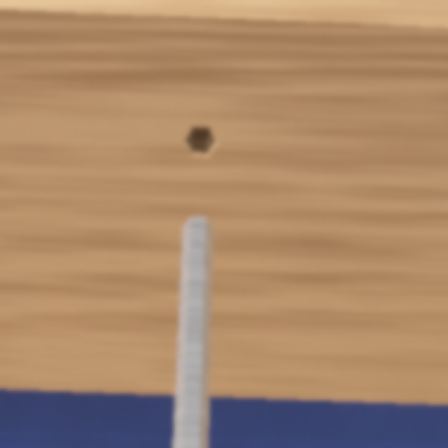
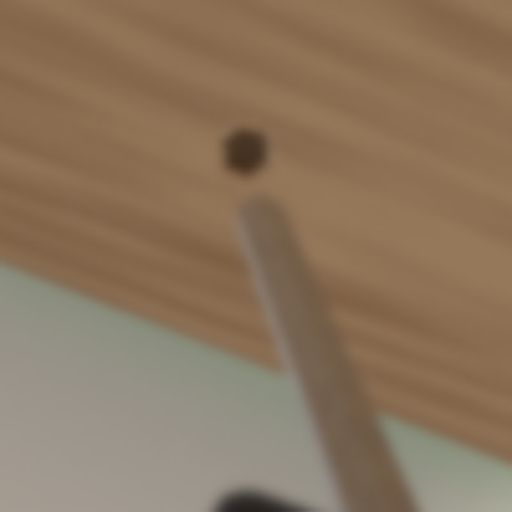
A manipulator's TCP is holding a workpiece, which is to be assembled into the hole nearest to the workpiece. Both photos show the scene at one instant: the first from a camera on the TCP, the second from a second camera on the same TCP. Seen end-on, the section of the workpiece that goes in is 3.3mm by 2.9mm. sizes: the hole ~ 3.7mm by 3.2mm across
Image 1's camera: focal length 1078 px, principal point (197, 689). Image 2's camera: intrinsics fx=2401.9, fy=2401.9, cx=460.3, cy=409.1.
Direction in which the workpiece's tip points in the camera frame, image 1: [0.02, -0.86, 0.51]
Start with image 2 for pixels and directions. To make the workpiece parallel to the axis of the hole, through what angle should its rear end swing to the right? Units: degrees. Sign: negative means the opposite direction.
-1.3
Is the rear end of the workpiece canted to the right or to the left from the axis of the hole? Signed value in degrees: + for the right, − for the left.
1.3
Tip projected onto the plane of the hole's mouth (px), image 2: (244, 152)
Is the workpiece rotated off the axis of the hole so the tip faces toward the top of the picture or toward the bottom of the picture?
Down
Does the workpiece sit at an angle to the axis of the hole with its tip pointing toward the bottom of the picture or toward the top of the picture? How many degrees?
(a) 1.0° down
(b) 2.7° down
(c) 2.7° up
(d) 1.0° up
b
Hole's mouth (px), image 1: (200, 141)
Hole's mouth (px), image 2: (245, 151)
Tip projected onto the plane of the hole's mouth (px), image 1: (200, 140)
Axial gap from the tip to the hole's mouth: 17.6 mm
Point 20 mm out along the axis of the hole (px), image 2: (263, 225)
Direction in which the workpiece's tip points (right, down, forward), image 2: [-0.16, -0.28, 0.95]
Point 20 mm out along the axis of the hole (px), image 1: (197, 240)
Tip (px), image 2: (260, 217)
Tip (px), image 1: (197, 227)
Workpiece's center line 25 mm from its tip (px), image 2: (299, 316)
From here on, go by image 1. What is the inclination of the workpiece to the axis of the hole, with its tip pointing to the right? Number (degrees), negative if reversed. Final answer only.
0.0
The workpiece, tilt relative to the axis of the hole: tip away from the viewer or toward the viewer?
Toward
